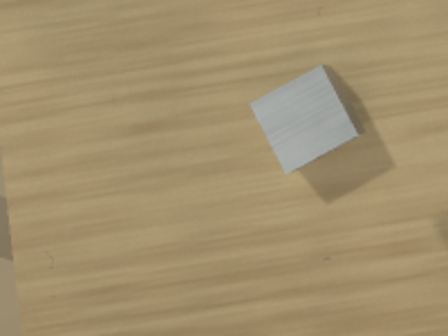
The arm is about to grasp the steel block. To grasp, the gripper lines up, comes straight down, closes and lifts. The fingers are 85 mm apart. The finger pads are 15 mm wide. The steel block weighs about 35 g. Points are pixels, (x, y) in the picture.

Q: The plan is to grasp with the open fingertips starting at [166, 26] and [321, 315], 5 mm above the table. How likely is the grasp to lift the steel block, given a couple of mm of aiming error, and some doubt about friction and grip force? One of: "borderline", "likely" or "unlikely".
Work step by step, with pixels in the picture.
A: Way in: clear.
Between the pads: nothing. They close 3 mm to the side of it.
Answer: unlikely
